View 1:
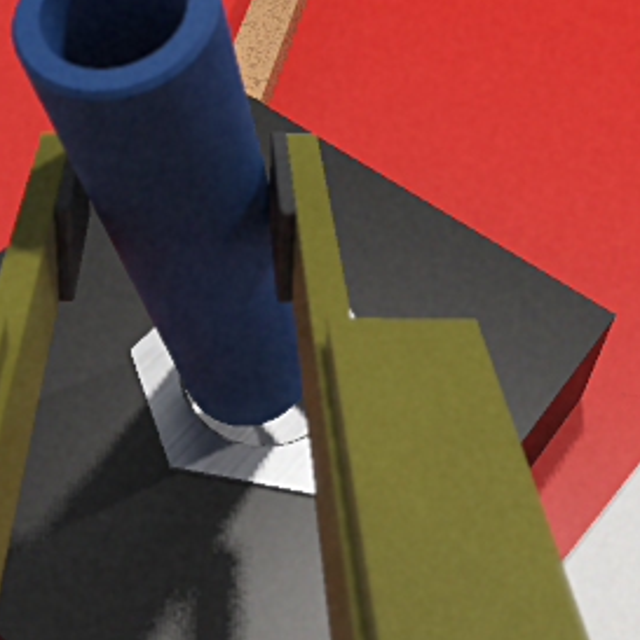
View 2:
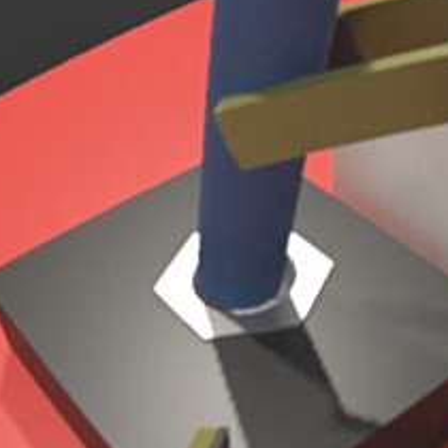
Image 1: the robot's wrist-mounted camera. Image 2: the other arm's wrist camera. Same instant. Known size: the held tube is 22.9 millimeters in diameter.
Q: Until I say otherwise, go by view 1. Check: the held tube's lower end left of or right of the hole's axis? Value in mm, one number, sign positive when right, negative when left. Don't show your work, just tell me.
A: -2.6

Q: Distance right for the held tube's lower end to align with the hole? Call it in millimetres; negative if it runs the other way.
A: 2.6

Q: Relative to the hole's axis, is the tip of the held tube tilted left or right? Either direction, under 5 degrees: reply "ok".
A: right

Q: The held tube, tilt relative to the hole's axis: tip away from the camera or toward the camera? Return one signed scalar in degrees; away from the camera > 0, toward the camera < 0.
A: 13

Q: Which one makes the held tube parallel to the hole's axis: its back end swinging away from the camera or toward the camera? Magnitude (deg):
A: away, 13 degrees
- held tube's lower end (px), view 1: [246, 362]
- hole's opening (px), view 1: [261, 372]
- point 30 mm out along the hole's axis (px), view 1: [269, 268]
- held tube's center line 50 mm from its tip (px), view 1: [197, 230]
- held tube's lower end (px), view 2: [240, 273]
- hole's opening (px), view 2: [243, 275]
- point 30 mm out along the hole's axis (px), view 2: [232, 182]
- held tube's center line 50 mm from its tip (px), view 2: [256, 135]
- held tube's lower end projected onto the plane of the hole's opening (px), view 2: [241, 282]
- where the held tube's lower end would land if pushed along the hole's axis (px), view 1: [246, 372]

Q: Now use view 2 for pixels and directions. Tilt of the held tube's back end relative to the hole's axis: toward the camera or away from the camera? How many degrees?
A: toward, 14 degrees
